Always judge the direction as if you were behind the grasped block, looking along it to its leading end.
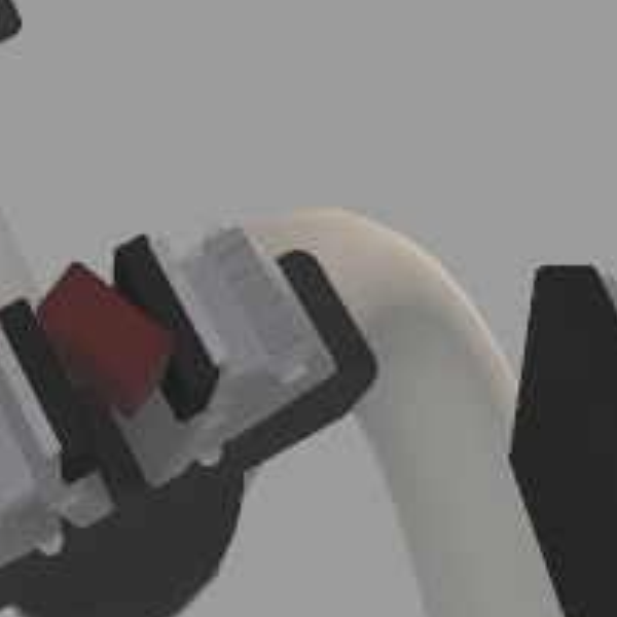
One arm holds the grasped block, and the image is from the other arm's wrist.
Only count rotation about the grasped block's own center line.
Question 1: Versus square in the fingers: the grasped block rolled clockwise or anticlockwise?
Clockwise
